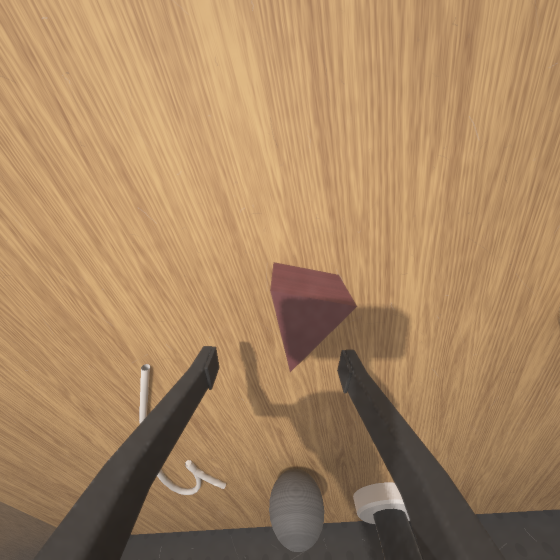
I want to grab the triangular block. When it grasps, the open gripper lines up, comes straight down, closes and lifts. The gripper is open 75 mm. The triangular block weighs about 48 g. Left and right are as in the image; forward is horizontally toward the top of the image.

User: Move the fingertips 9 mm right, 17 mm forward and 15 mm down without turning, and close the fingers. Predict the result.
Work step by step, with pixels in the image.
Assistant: Open fingertips: [235, 320] and [351, 323]
Their height above the table: 24 mm
Way in: clear.
The fingers overlap it by 15 mm from their tips.
Width at the pads: 31 mm
Once gripped, the pads press on it about 20° from head-on.
Weight: about 48 g
Center of mass: [302, 307], 8 mm horizontally from the middle of where it's gripped
The pads can hold that.
Answer: It's held firmly, and lifts cleanly.

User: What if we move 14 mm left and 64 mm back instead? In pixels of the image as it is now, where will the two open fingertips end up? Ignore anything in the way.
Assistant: [211, 416] and [309, 419]

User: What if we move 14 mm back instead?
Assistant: [221, 372] and [336, 375]

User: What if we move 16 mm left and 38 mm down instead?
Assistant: [211, 318] and [306, 320]

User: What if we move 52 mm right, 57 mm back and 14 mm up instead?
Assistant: [299, 434] and [409, 437]
